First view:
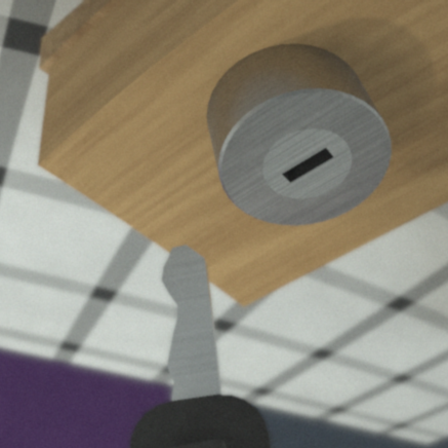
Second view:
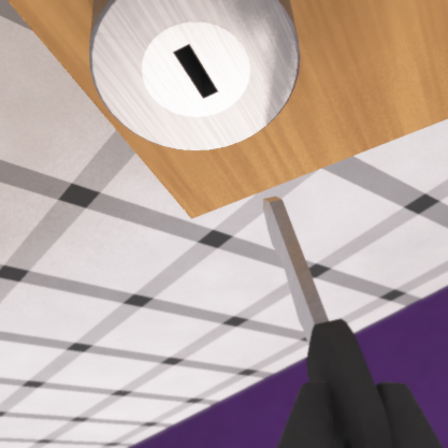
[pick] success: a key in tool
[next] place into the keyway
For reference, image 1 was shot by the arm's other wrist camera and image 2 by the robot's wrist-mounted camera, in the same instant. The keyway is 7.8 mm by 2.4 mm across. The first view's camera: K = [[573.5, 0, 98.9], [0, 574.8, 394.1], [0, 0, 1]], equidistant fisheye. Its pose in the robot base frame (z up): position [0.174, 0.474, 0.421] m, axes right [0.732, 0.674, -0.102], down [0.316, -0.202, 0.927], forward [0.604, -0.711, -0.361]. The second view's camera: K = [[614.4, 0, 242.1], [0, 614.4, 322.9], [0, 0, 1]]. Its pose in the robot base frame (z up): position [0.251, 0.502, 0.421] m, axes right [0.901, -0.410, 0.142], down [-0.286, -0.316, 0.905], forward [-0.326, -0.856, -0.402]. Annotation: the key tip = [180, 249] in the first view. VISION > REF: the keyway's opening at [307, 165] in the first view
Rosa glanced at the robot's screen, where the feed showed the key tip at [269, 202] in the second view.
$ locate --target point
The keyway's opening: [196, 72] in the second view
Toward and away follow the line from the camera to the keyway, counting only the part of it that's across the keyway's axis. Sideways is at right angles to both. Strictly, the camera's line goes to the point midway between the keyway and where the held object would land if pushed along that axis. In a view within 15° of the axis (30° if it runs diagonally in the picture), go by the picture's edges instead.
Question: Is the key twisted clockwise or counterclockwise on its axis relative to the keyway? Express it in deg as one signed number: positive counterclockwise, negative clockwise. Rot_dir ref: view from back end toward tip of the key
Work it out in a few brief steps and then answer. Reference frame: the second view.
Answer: Across its tip, its midline runs from [263, 203] to [275, 200]
Matched to the keyway, that would run from [263, 205] to [275, 199]
So it's rolled about 25° clockwise
Final answer: -25
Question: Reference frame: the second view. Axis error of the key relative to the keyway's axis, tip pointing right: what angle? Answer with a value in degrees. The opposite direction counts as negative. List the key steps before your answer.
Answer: Tip at [269, 202]
30 mm back along its center line: [332, 374]
If it were straight, that would be at [293, 376]
The difference has a component of 40.8 px right
At about 7.77 px/mm, that's 40.8 / 7.77 = 5.3 mm
Its back end leans asin(5.3 / 30) = 10° that way, so its tip points left
Final answer: -10
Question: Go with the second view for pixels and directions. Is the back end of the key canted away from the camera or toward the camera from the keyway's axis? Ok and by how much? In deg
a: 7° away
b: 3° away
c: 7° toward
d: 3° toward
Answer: b
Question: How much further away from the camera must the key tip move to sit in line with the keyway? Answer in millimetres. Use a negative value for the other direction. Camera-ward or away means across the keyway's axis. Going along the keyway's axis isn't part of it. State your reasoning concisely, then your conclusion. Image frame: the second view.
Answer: The second view: tip at [269, 202], keyway at [196, 72]
The first view: tip at [180, 249], keyway at [307, 165]
Let g be the gap along the axis, d the offset away from the second view's camera, and s the offset to the right in the second view
s ≈ 8.1 mm
In the second view it looks 18.8 mm out along the axis: 0.58 g + 0.81 d - 0.07 s = 18.8
In the first view it looks 5.8 mm out along the axis: 0.68 g - 0.06 d + 0.73 s = 5.8
Solving: g = 1.8 mm, d = 22.6 mm
Final answer: -22.6
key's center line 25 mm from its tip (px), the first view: [195, 402]
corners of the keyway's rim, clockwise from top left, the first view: [281, 173], [325, 147], [333, 157], [290, 182]
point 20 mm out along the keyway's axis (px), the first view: [343, 272]
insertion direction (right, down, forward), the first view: [0.00, -0.89, 0.46]
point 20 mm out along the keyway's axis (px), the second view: [203, 190]
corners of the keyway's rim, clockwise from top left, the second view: [172, 51], [189, 43], [219, 91], [202, 99]
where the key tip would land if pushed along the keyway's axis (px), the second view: [268, 192]
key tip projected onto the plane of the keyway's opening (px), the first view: [179, 240]
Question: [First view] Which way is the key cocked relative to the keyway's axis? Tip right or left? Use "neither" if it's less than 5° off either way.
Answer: neither
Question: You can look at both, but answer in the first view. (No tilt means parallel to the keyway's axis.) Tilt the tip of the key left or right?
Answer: Left
